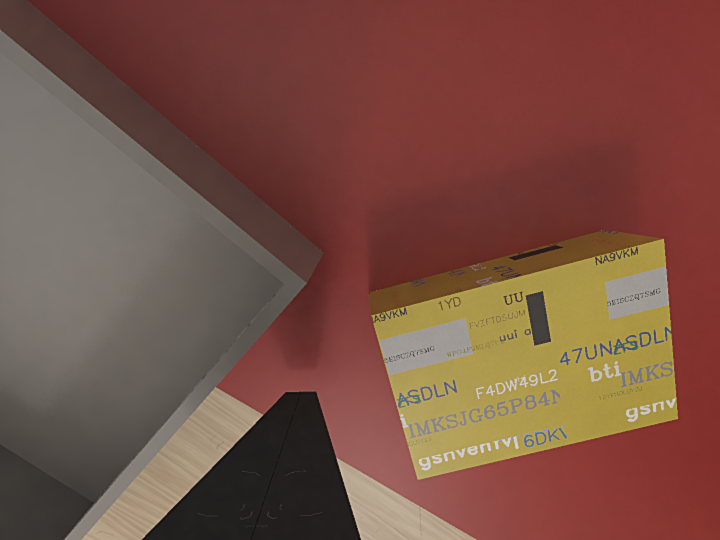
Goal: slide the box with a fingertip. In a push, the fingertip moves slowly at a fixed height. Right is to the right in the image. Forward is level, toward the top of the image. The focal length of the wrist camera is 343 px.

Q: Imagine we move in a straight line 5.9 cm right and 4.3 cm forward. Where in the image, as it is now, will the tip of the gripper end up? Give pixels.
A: (458, 297)

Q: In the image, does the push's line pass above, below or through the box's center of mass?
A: Above it

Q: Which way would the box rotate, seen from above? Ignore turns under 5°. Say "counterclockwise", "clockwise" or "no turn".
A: clockwise

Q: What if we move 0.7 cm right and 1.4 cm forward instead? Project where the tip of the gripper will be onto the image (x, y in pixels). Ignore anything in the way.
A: (318, 369)

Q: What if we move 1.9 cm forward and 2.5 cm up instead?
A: (286, 395)

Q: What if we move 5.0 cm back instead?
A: (306, 507)

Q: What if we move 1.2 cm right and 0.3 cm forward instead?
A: (333, 394)
